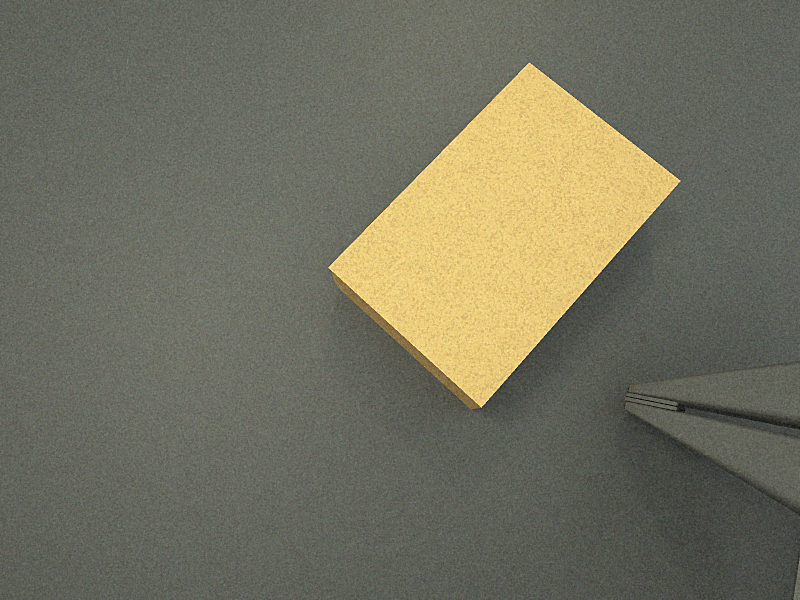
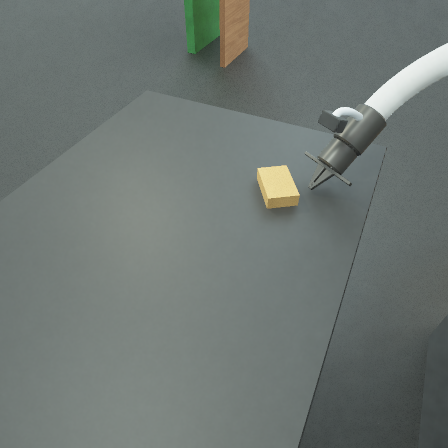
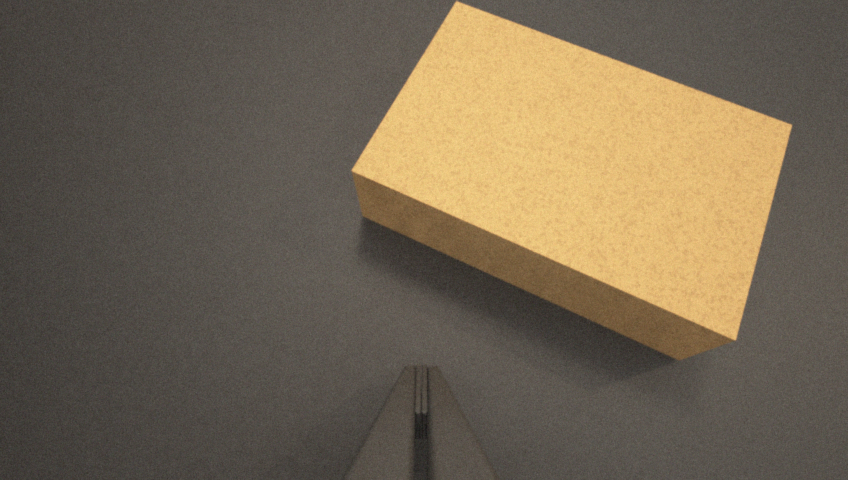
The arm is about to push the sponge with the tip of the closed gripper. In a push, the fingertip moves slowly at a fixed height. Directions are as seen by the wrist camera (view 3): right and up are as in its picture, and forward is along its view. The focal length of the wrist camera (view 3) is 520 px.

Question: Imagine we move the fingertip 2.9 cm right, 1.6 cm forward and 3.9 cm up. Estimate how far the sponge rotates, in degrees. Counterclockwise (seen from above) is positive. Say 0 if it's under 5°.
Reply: 0
